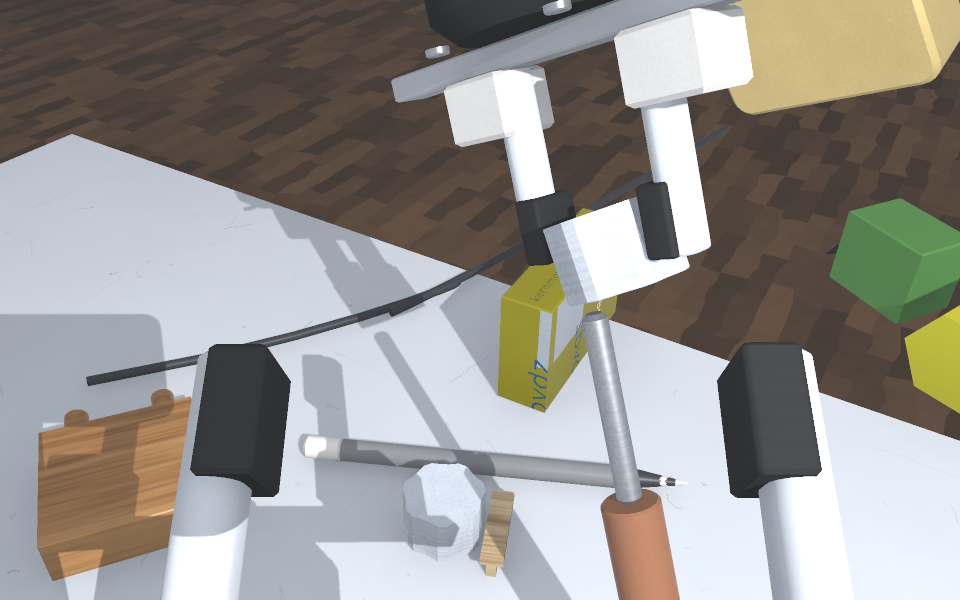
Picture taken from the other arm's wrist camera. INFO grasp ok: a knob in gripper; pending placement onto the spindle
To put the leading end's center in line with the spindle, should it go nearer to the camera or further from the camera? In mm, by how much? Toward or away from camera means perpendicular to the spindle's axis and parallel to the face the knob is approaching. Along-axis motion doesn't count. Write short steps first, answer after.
Leading end at (628, 286), spindle at (593, 313)
Gap along the axis ≈ 4.2 mm
Pushed straight on, it lands at (632, 304)
Its miss has a component of 1.4 px further from the camera
Scale that way ≈ 1.01 px/mm
Offset = 1.4 / 1.01 = 1.4 mm
So: Nearer, 1.4 mm
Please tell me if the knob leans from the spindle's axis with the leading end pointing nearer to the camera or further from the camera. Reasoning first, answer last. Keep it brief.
If it were straight, the knob would be seen about 79° from end-on
It's seen about 85° from end-on
Its rear end leans 85 - 79 = 6° further from the camera, so its leading end points nearer to the camera
So: Nearer
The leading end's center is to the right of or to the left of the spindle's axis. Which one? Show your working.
Leading end at (628, 286), spindle at (593, 313)
Gap along the axis ≈ 4.2 mm
Pushed straight on, it lands at (632, 304)
Its miss has a component of 39.5 px to the right
Scale that way ≈ 4.68 px/mm
Offset = 39.5 / 4.68 = 8.4 mm
So: Right
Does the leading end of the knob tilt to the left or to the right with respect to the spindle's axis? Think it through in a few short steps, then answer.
Leading end at (628, 286)
10 mm back along its center line: (614, 242)
If it were straight, that would be at (620, 240)
The difference has a component of 6.3 px to the left
At about 4.74 px/mm, that's 6.3 / 4.74 = 1.3 mm
Its rear end leans asin(1.3 / 10) = 7° that way, so its leading end points to the right
So: Right
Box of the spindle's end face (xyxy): [585, 310, 601, 315]
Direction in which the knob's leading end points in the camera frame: [0.32, 0.95, 0.04]
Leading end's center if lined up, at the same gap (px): (590, 294)
